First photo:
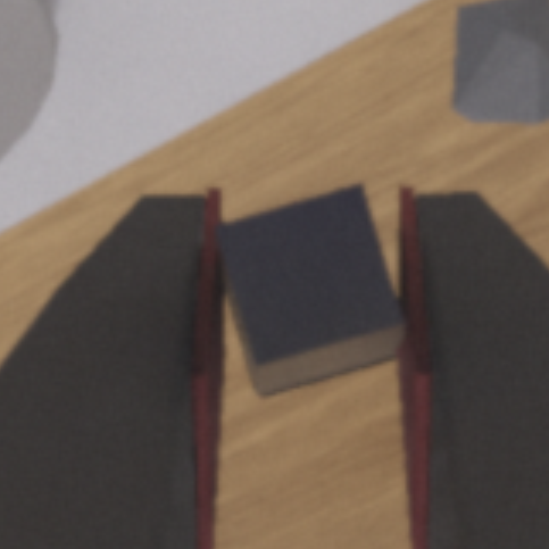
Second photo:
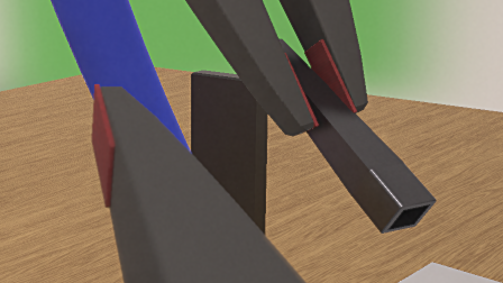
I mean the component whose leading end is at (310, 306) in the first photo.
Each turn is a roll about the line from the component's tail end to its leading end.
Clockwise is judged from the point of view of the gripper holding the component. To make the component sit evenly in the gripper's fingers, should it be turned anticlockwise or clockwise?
clockwise
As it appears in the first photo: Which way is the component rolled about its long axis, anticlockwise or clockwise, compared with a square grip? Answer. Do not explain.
anticlockwise
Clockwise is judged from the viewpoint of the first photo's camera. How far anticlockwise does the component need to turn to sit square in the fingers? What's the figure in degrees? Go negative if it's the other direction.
-16
